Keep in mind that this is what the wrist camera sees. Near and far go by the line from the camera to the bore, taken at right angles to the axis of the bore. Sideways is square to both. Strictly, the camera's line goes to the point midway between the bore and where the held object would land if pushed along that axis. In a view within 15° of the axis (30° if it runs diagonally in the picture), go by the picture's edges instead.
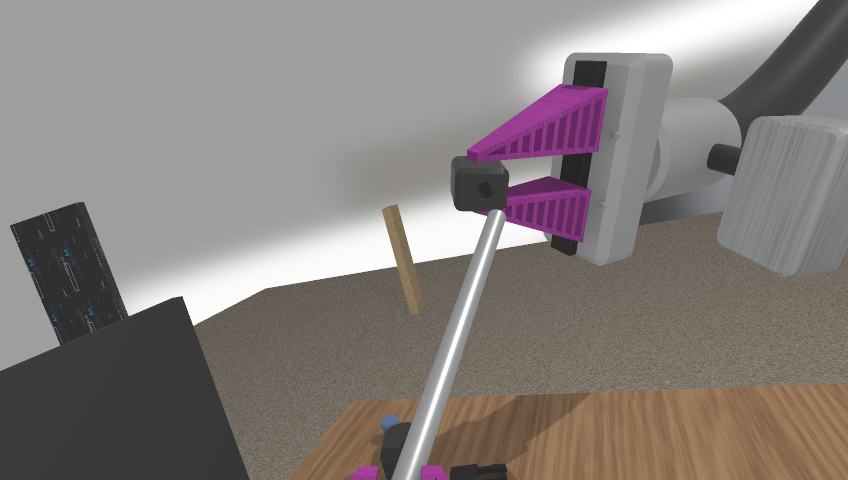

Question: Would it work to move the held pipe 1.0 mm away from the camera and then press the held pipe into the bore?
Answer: No. Swing the held pipe's tail end 29° right and 12° toward the camera, pivoting on its leading end. Then make that move, and slide it straight in.
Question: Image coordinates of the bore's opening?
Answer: [485, 190]
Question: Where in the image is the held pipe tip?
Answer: [497, 216]
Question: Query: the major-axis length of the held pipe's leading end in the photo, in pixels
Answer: 18 px
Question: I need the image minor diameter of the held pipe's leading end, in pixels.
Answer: 13 px
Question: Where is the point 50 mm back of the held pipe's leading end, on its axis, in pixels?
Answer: [454, 339]
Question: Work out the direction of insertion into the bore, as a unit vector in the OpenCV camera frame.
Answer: [-0.02, -0.40, 0.91]
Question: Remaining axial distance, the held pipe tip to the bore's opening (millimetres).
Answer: 30.9 mm
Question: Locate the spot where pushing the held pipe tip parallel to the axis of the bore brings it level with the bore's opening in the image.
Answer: [483, 189]
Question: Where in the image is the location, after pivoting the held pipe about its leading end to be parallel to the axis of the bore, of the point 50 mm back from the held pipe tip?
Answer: [533, 290]
